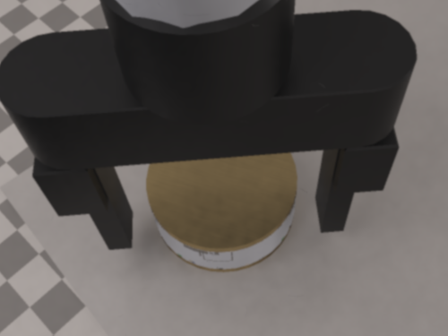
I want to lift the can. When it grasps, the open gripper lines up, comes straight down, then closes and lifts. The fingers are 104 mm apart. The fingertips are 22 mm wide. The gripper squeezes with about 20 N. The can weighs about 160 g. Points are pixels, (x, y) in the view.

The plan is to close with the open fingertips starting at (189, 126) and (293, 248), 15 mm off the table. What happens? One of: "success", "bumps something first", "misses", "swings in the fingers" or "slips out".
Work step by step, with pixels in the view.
Way in: clear.
The fingers overlap it by 20 mm from their tips.
Width at the pads: 84 mm
Once gripped, the pads press on it head-on.
Weight: about 160 g
Center of mass: (223, 192), 11 mm horizontally from the middle of where it's gripped
The pads can hold that.
Answer: success
